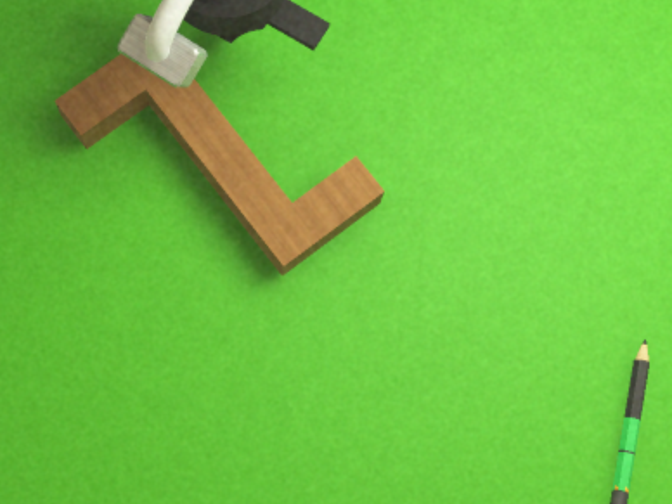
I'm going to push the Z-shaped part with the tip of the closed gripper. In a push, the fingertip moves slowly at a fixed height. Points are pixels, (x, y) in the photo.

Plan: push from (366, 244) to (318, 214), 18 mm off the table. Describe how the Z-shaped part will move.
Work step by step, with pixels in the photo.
In the photo, it goes mostly left.
The center of mass is at (218, 152).
The push's line passes through the center of mass.
Pushing left, through the center of mass, slides it with almost no turn.
Answer: It slides along with almost no turn.
